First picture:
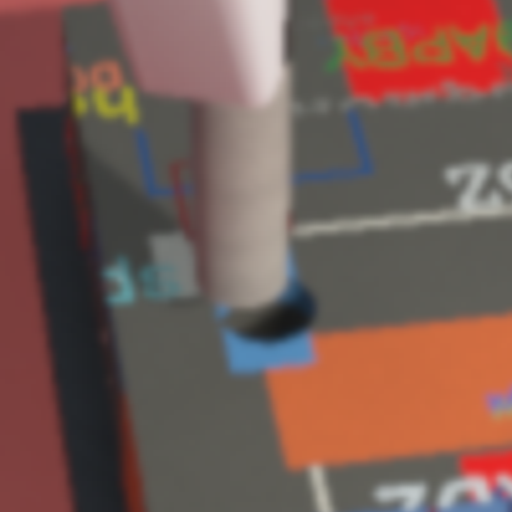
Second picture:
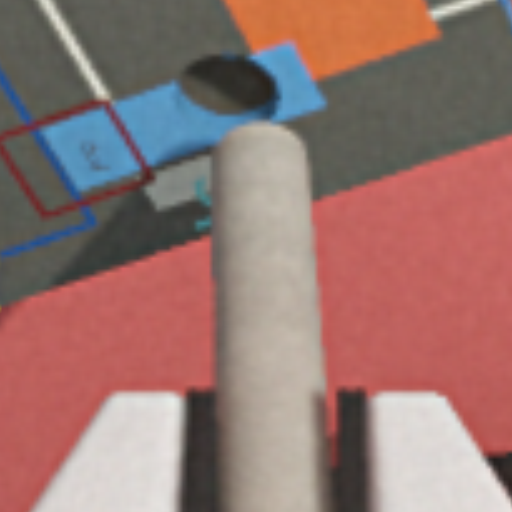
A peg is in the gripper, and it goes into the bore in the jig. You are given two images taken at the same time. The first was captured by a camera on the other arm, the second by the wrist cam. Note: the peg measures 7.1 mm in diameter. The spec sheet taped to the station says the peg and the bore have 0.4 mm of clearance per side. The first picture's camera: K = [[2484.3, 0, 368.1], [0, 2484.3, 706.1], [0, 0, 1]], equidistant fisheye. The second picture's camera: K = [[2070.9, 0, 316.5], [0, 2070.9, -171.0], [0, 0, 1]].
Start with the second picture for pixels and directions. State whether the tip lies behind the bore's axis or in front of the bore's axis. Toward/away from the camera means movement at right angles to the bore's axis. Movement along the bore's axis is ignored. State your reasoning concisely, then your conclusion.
The second picture: tip at [258, 161], bore at [227, 96]
The first picture: tip at [240, 273], bore at [267, 308]
Let g be the gap along the axis, d the offset away from the second picture's camera, and s the offset to the right in the second picture
s ≈ 2.6 mm
In the second picture it looks 4.6 mm out along the axis: 0.61 g + 0.79 d - 0.01 s = 4.6
In the first picture it looks -2.1 mm across the axis (right is positive): -0.96 d - 0.29 s = -2.1
Solving: g = 5.8 mm, d = 1.4 mm
Final answer: behind
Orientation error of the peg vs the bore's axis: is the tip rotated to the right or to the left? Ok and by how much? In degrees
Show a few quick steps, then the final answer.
Tip at [258, 161]
30 mm back along its center line: [274, 479]
If it were straight, that would be at [246, 479]
The difference has a component of 28.3 px to the right
At about 16.46 px/mm, that's 28.3 / 16.46 = 1.7 mm
Its tail end leans asin(1.7 / 30) = 3° that way, so its tip points to the left
Final answer: 3° left
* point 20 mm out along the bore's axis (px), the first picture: [271, 115]
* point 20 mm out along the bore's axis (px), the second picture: [215, 280]
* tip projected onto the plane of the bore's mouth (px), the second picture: [260, 112]
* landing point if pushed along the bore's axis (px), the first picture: [240, 326]
